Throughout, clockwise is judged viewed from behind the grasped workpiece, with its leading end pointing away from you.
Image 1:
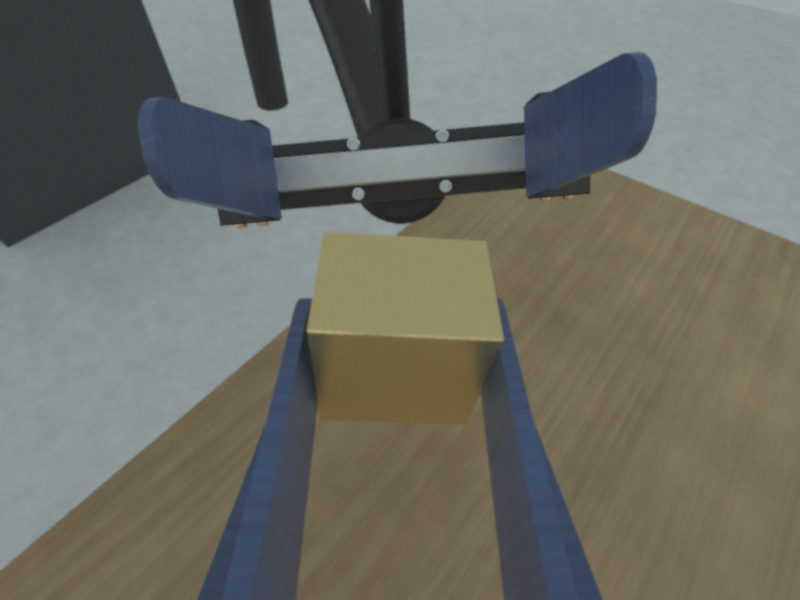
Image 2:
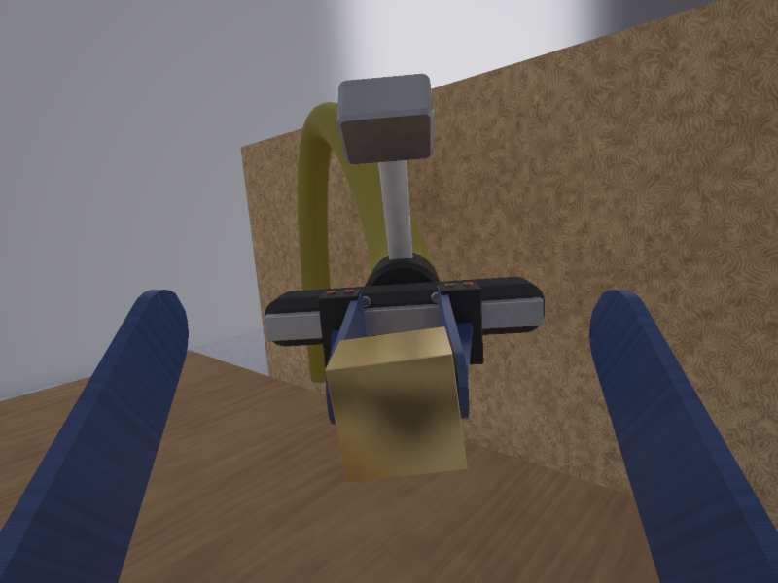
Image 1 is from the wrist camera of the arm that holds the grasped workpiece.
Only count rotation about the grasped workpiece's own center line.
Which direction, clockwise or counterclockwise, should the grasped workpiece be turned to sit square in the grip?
counterclockwise

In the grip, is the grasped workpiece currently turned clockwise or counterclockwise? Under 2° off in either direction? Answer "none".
clockwise
